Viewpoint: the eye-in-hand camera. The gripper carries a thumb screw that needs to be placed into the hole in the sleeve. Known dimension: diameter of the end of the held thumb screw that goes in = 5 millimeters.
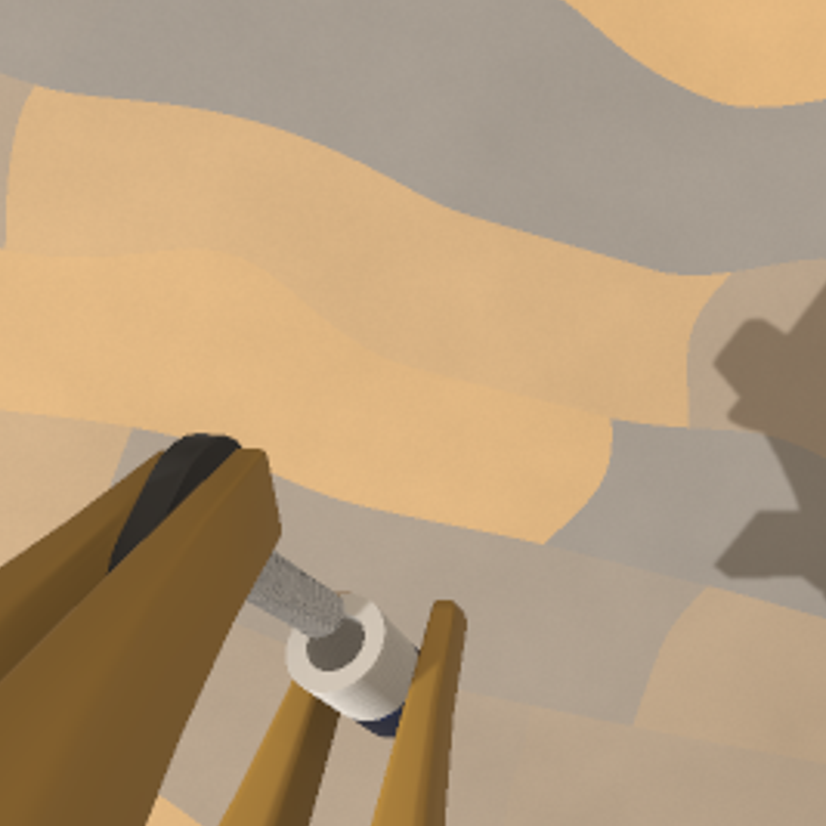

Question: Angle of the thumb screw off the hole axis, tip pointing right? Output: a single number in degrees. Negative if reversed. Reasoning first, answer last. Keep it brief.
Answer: Tip at (324, 616)
30 mm back along its center line: (197, 535)
If it were straight, that would be at (238, 541)
The difference has a component of 44.0 px left
At about 11.3 px/mm, that's 44.0 / 11.3 = 3.9 mm
Its tail end leans asin(3.9 / 30) = 7° that way, so its tip points right
So: +7
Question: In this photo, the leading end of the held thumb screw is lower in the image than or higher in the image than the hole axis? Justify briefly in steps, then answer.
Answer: Tip at (324, 616), hole at (335, 642)
Gap along the axis ≈ 0.4 mm
Pushed straight in, it lands at (324, 616)
Its miss has a component of 25.8 px up in the image
Scale that way ≈ 9.78 px/mm
Offset = 25.8 / 9.78 = 2.6 mm
So: higher
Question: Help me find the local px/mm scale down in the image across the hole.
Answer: 9.9
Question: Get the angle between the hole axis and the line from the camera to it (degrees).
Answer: 20
